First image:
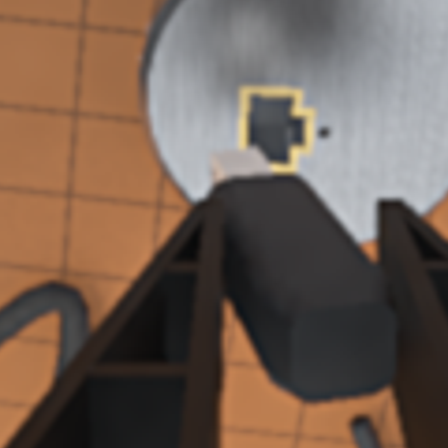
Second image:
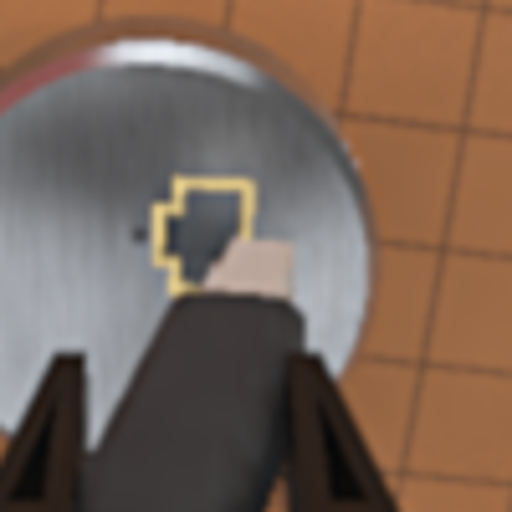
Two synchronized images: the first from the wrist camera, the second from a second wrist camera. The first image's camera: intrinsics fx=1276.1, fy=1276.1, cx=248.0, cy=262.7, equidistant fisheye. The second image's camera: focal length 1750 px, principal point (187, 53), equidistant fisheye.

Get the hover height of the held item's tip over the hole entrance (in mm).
19.5 mm

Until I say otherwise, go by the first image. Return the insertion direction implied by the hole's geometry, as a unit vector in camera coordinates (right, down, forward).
[0.00, -0.52, 0.86]

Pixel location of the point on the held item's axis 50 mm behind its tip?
(331, 335)

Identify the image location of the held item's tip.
(234, 187)

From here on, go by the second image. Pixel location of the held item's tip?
(263, 287)

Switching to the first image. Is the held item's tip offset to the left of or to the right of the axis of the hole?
Left

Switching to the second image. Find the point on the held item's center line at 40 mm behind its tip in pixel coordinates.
(182, 480)

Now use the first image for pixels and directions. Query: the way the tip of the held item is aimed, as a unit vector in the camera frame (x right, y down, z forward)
[-0.22, -0.38, 0.90]

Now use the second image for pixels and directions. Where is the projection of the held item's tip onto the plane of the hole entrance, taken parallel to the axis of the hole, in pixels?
(255, 237)

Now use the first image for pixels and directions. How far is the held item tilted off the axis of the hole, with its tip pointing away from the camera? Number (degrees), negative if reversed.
8

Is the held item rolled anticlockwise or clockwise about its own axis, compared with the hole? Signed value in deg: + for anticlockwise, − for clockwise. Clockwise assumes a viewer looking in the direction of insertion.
2

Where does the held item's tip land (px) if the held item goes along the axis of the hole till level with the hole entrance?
(235, 129)

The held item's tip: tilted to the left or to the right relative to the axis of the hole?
Left

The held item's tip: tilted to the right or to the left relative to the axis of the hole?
Left

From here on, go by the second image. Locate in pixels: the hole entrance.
(211, 237)

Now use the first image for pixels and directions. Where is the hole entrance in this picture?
(269, 130)

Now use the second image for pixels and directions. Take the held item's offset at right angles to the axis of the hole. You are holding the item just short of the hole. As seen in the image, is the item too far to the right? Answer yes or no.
Yes

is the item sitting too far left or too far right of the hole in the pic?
too far right
